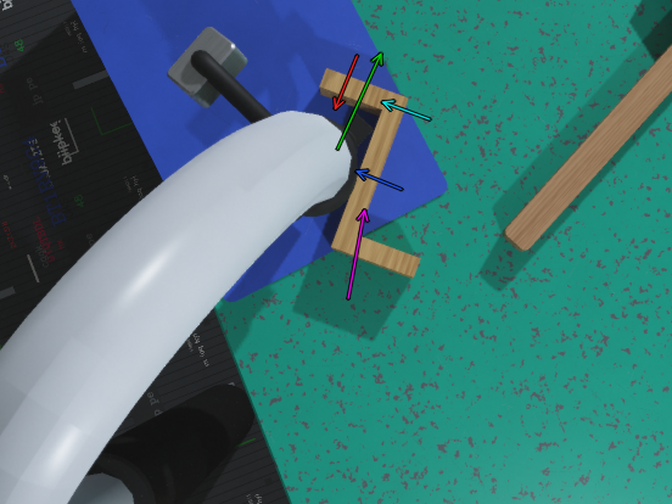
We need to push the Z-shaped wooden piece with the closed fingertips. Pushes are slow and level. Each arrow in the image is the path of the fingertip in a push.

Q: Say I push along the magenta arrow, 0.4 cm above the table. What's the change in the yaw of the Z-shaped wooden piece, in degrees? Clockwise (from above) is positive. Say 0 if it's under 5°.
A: 0
